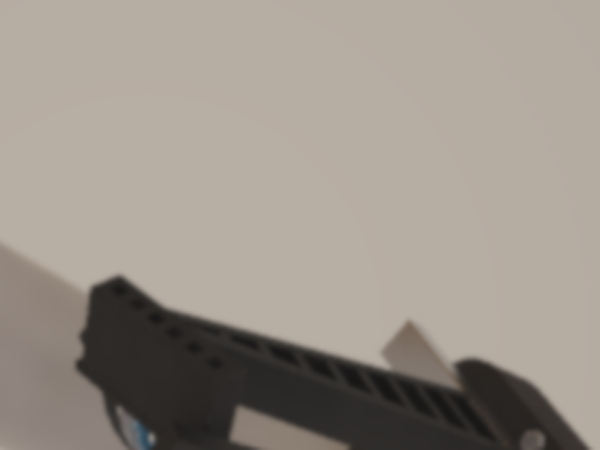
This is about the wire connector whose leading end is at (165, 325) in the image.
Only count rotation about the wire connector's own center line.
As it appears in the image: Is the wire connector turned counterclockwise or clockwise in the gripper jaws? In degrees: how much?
25 degrees counterclockwise
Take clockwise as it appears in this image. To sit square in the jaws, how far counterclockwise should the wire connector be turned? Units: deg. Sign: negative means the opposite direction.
-25
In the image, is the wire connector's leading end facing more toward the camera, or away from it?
Toward
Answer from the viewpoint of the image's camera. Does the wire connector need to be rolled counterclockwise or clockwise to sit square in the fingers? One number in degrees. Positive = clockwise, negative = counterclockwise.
25
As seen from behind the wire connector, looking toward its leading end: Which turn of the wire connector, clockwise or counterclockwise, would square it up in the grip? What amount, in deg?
25 degrees counterclockwise
